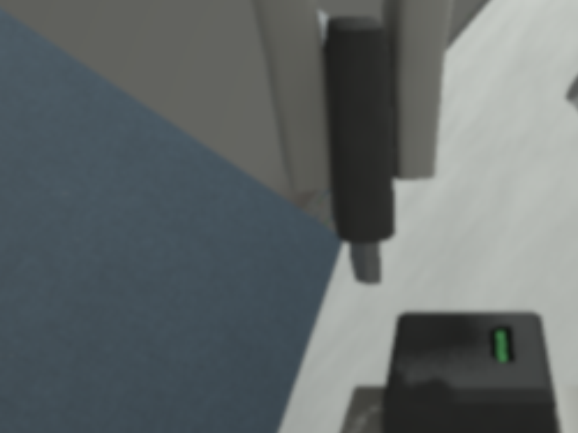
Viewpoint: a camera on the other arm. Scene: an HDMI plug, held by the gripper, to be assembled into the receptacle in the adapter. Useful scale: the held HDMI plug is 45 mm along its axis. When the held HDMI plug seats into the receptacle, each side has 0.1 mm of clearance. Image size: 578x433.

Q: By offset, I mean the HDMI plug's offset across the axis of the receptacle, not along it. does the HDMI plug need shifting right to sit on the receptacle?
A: yes
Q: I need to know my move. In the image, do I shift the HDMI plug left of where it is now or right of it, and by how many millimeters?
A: Right of it, 25.8 mm
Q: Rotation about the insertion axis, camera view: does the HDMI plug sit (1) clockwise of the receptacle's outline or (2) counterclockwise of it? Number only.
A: 2
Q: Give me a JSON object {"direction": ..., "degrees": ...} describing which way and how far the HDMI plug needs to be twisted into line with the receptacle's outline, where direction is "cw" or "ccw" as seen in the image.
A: {"direction": "cw", "degrees": 13}
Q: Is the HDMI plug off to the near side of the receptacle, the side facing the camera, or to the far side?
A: near
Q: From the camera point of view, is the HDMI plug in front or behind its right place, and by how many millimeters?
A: In front, 1.7 mm
